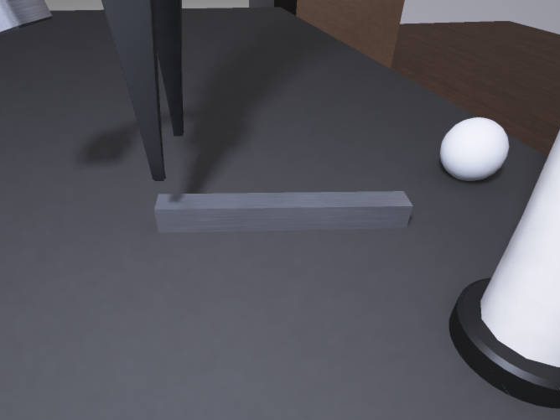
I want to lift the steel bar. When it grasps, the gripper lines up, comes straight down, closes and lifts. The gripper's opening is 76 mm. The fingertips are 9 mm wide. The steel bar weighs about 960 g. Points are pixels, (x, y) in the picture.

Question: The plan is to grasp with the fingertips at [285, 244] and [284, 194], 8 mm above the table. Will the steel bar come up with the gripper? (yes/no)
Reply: yes
